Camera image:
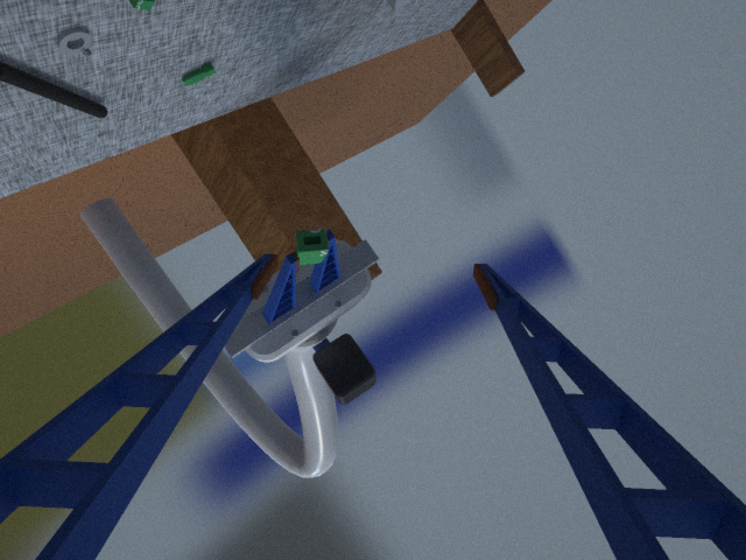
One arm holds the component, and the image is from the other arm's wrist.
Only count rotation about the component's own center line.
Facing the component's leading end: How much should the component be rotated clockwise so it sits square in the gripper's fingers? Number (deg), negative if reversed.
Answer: -28
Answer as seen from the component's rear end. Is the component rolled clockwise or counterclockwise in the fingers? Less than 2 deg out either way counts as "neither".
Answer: counterclockwise
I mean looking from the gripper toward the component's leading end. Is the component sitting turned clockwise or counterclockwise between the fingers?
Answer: counterclockwise
